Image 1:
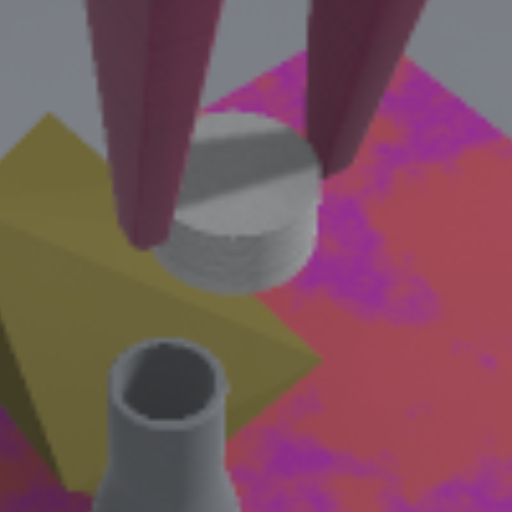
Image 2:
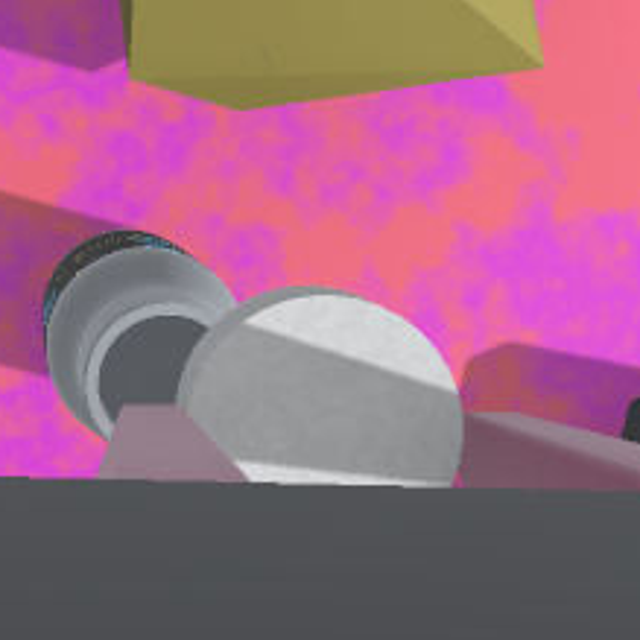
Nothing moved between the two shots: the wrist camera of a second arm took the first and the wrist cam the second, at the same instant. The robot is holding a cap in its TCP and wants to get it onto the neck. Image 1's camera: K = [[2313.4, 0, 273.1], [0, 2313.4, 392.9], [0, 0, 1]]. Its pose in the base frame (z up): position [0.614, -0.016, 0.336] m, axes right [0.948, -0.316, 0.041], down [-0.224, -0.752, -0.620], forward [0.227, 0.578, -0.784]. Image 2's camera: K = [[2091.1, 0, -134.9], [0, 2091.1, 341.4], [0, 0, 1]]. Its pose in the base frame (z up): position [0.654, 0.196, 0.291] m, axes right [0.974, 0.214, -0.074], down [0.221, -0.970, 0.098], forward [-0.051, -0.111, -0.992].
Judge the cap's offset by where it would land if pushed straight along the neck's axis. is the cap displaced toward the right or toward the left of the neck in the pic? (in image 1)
toward the right
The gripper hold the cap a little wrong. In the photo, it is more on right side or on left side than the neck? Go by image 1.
Right side
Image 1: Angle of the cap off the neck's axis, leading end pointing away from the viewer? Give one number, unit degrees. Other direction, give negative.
0
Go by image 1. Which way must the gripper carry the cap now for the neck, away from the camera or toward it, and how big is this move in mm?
Toward the camera, 5.5 mm.
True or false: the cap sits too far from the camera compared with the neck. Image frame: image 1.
True
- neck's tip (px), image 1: (166, 382)
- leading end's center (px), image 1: (231, 232)
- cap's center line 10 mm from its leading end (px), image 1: (234, 180)
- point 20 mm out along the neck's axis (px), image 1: (167, 287)
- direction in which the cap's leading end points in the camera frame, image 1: [-0.04, 0.62, 0.78]
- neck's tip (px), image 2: (167, 384)
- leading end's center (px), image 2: (304, 413)
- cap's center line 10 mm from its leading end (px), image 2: (321, 429)
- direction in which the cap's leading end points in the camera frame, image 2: [0.07, -0.10, 0.99]
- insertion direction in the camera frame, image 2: [0.07, -0.10, 0.99]
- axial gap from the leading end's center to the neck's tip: 25.0 mm
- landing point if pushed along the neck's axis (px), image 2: (270, 379)
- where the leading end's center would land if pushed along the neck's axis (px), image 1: (227, 352)
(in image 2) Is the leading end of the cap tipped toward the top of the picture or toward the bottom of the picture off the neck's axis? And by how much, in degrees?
0 degrees
